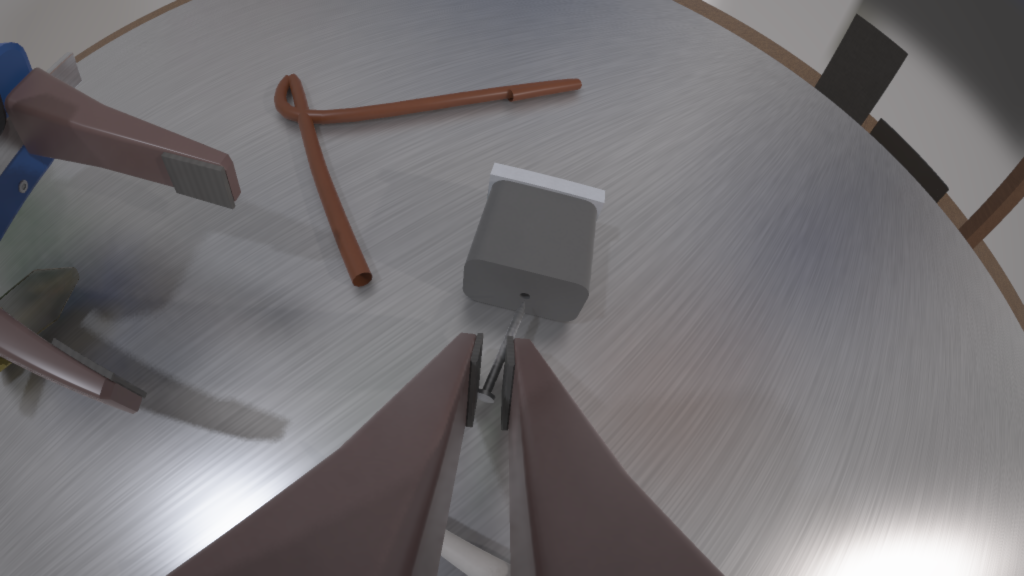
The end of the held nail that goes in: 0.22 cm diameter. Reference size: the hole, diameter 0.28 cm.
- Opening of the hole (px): [525, 296]
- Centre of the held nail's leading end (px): [524, 301]
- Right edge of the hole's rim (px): [530, 297]
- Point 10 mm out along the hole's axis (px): [517, 330]
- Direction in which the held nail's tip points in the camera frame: [0.34, -0.75, 0.57]
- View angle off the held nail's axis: 56°
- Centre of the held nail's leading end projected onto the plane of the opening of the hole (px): [525, 295]
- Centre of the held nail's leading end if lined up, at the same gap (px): [523, 301]
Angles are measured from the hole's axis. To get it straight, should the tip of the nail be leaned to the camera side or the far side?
Lean it 2° to the camera side.
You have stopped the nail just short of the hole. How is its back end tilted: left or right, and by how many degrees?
Left, 9°
